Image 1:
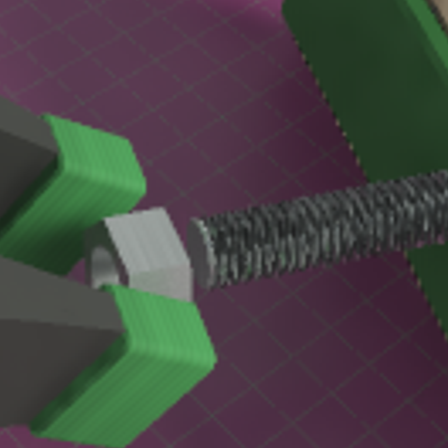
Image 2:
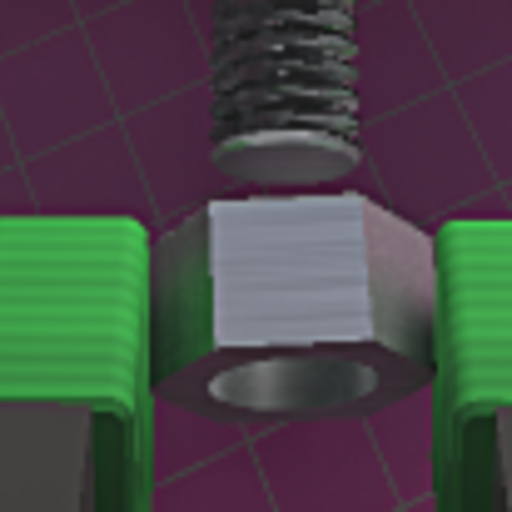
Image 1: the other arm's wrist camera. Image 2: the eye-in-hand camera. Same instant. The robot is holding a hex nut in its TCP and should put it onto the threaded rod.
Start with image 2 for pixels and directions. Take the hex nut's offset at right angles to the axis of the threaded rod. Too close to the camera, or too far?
Too far.

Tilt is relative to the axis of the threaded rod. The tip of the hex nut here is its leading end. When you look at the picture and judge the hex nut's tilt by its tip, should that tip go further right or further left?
The tip should go further right.

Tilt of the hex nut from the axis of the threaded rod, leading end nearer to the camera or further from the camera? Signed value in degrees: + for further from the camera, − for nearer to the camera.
4.7

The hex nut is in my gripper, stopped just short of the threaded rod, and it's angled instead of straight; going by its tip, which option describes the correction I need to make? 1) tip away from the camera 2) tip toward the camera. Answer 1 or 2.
2
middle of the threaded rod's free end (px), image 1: [197, 254]
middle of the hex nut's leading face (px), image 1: [166, 273]
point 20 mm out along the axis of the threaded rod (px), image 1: [49, 283]
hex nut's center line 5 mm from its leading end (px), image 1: [131, 280]
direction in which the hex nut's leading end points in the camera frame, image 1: [0.94, -0.18, 0.28]
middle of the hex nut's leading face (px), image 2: [285, 241]
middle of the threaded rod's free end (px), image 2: [285, 164]
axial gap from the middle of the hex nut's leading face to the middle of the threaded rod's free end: 4.0 mm
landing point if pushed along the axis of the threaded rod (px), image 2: [285, 176]
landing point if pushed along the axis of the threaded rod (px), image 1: [195, 267]

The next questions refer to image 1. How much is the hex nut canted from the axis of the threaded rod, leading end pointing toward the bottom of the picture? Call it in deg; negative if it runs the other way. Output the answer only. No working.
0.0
